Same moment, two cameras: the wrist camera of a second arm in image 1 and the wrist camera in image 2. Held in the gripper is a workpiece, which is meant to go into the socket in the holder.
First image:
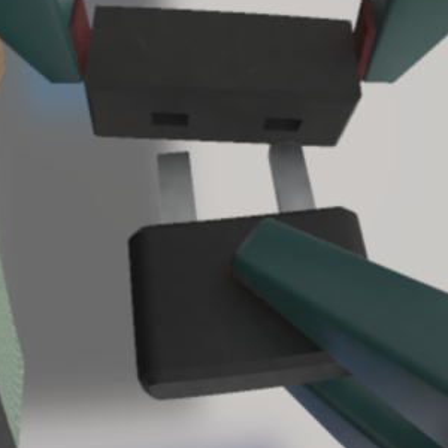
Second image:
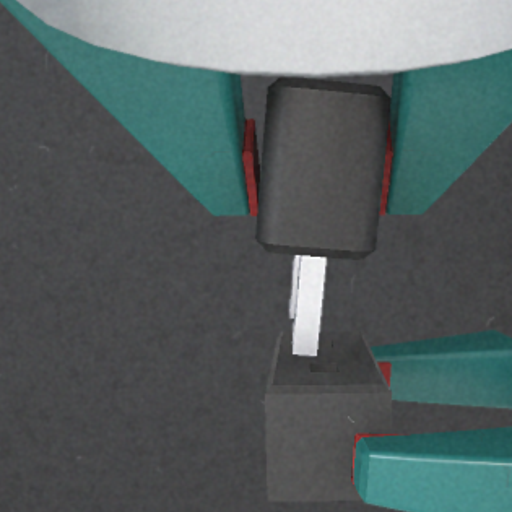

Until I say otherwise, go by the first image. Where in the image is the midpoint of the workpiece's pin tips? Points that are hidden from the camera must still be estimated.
(228, 151)
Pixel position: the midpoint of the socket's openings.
(226, 122)
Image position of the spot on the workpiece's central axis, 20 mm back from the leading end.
(243, 244)
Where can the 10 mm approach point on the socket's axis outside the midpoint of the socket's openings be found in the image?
(226, 168)
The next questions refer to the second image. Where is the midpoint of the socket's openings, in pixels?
(322, 354)
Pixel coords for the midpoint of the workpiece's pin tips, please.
(301, 333)
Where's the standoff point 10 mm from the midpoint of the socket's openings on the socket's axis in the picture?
(322, 302)
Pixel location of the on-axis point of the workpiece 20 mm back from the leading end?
(310, 227)
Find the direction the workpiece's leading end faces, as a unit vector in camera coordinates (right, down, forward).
[-0.09, 0.97, 0.21]
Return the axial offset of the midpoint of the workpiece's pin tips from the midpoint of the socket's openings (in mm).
4.3
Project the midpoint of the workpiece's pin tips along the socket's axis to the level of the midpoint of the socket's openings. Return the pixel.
(301, 355)
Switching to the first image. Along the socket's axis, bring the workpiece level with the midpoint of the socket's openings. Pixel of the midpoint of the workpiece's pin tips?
(228, 132)
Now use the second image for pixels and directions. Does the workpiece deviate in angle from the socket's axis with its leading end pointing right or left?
Left
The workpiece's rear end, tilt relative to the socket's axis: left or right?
Right
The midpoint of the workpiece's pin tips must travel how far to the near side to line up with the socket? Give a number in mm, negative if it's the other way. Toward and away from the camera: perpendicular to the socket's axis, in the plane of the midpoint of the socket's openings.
-0.9
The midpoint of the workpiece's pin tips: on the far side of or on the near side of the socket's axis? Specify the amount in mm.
0.9 mm to the near side
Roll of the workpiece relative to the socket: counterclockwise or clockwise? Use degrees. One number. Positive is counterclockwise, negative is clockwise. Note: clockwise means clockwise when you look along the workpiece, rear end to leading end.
+3
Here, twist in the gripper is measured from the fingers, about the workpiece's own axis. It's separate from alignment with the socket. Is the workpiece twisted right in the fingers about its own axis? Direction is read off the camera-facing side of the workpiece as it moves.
Yes
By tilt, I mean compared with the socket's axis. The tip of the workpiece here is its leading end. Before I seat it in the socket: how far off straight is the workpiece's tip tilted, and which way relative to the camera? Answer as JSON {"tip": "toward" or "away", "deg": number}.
{"tip": "away", "deg": 7}
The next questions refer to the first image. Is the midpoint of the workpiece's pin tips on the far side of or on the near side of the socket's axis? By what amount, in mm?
4.0 mm to the far side
